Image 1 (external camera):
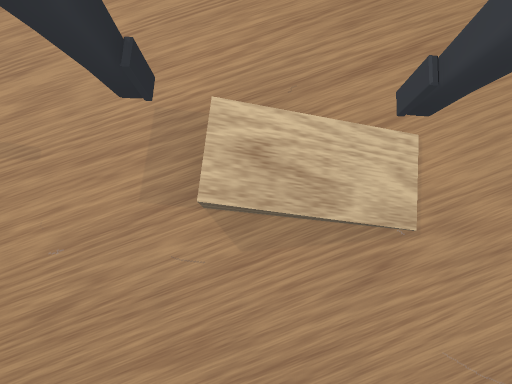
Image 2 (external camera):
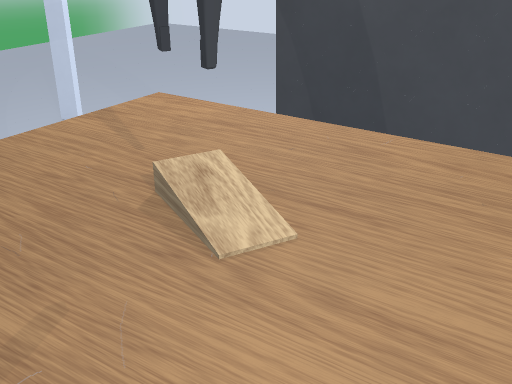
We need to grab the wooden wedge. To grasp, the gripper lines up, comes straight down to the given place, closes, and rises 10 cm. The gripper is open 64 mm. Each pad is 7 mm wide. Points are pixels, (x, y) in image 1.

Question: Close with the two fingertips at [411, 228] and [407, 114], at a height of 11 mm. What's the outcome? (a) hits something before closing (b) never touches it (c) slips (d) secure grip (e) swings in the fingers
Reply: b
